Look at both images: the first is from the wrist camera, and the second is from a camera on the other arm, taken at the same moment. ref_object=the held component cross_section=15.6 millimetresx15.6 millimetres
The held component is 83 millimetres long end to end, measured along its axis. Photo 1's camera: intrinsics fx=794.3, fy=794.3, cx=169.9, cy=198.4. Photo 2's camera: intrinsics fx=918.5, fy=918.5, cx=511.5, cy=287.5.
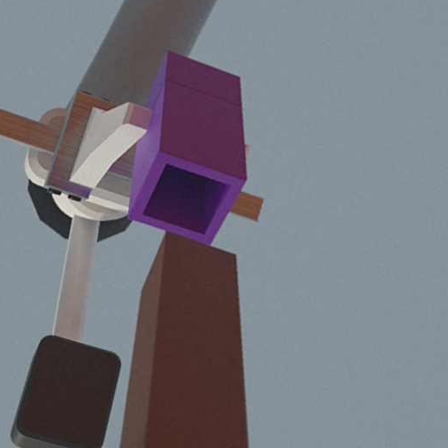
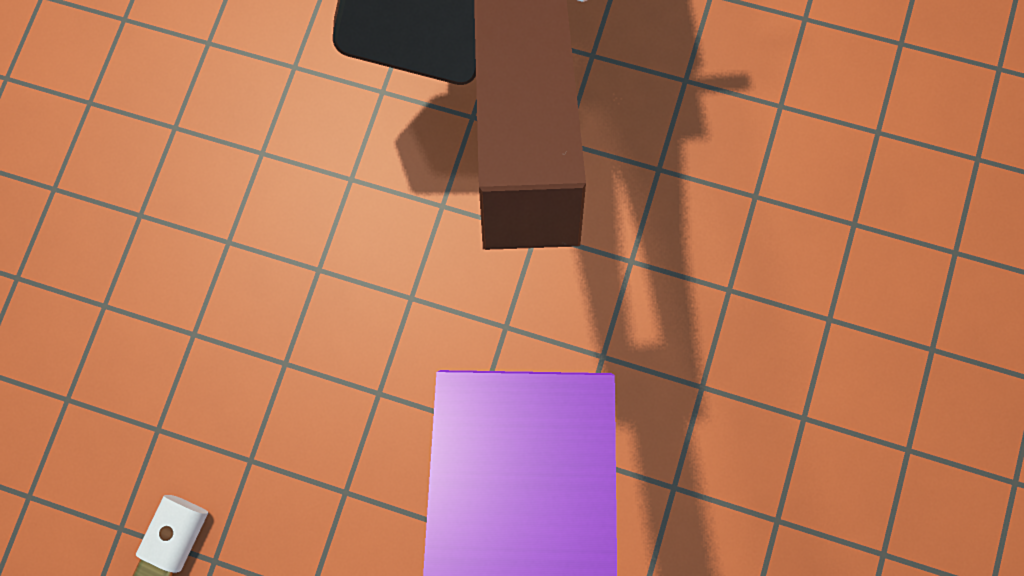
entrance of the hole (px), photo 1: (185,200)
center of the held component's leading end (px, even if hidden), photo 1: (188,271)
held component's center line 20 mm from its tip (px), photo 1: (185,326)
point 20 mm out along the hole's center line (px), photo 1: (183,254)
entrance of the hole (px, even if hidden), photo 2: (527,395)
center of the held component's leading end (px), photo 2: (532,220)
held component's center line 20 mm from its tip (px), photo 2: (526,123)
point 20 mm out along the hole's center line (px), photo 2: (530,262)
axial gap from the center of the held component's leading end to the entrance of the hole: 28.5 mm
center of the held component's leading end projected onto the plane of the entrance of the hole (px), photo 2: (527,401)
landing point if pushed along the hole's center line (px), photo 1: (190,191)
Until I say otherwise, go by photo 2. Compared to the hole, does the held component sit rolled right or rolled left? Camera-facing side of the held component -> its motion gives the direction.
right
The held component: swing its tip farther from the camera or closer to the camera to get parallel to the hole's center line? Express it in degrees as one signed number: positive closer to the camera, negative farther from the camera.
-10
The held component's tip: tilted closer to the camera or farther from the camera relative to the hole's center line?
closer
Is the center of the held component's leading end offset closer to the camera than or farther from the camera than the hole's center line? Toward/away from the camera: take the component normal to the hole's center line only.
farther
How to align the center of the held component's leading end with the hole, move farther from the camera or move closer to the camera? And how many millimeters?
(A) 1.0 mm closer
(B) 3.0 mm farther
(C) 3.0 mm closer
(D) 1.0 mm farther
C
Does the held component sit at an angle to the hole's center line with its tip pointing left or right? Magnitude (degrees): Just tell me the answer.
4° right
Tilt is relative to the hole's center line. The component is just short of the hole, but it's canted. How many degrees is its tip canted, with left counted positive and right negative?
-4°
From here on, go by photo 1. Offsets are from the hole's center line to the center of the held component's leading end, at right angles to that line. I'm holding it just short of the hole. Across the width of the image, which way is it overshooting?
To the right.
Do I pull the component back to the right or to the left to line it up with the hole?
left
